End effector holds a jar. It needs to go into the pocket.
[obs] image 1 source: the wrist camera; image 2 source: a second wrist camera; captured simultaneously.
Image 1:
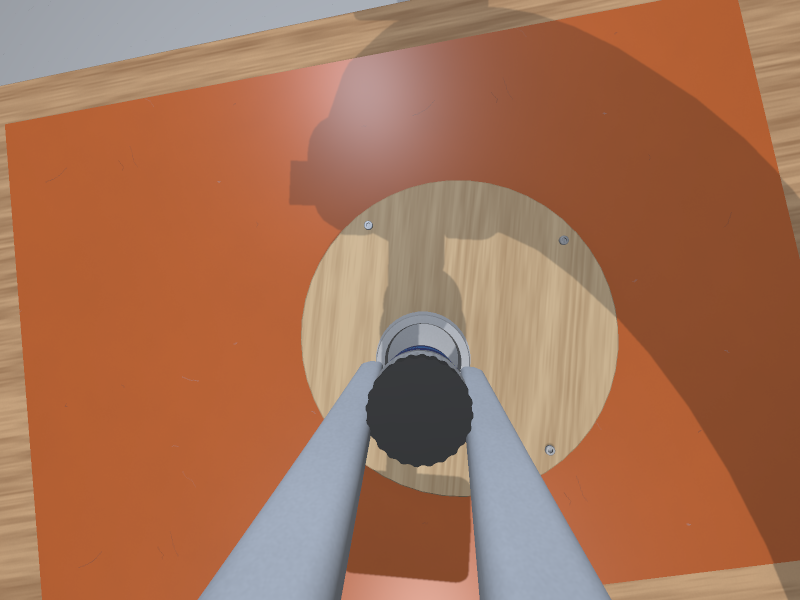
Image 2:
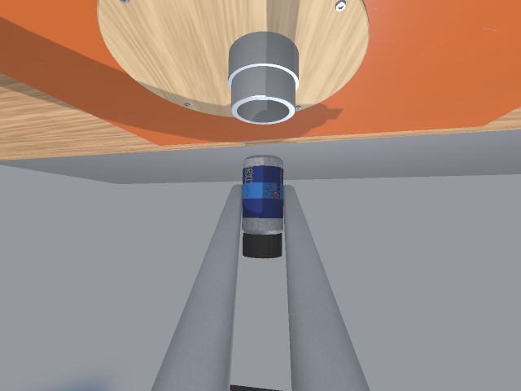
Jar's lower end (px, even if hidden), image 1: (421, 379)
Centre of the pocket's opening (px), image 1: (422, 361)
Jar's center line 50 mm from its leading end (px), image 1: (419, 407)
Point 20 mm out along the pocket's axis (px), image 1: (422, 365)
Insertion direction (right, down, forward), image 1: [0.06, 0.07, 1.00]
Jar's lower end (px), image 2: (263, 158)
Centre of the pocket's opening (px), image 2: (263, 112)
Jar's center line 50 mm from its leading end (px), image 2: (262, 247)
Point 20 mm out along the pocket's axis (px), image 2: (262, 144)
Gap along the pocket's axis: 29.3 mm
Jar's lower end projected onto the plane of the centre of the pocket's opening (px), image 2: (263, 109)
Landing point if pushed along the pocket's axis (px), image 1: (421, 370)

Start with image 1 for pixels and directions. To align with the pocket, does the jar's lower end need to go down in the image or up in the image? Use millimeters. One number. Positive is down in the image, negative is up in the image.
-3.6

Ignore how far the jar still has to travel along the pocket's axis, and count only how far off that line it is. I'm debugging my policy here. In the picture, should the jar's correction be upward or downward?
Upward

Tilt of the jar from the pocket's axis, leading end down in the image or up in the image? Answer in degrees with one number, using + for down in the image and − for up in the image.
0
